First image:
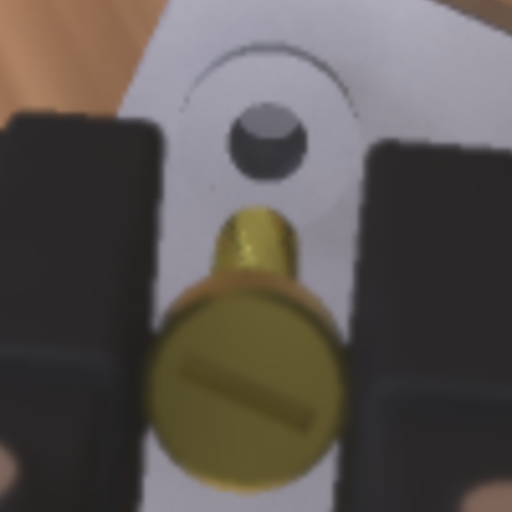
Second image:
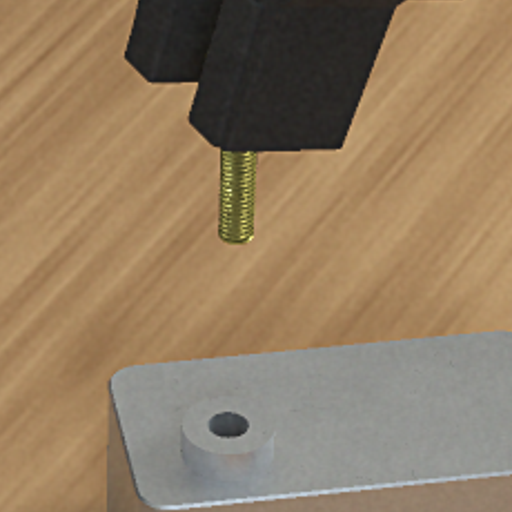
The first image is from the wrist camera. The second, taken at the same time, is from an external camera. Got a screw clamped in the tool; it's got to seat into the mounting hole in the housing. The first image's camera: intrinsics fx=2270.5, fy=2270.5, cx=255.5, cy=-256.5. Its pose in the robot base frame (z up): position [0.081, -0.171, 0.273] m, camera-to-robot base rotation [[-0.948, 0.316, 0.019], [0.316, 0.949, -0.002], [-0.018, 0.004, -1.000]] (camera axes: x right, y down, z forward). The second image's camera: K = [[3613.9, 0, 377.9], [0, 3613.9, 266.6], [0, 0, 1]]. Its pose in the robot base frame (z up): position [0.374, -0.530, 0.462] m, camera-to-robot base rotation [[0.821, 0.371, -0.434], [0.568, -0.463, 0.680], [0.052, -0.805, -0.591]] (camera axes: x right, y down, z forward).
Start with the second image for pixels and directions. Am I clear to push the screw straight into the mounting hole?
Yes. It's lined up and straight, so push it straight in.
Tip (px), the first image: (257, 246)
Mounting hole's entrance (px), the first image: (267, 142)
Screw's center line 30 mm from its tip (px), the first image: (248, 365)
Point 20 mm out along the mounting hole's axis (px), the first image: (264, 188)
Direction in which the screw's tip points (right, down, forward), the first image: [0.02, 0.00, 1.00]
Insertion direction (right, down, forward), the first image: [0.02, 0.00, 1.00]
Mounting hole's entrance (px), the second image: (228, 425)
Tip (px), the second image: (235, 235)
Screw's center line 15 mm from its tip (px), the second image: (238, 160)
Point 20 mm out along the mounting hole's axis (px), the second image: (231, 331)
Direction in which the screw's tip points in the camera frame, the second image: [-0.05, 0.81, 0.59]
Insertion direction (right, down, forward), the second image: [-0.05, 0.81, 0.59]
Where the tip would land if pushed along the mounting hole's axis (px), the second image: (229, 425)
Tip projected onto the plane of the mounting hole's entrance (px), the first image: (265, 143)
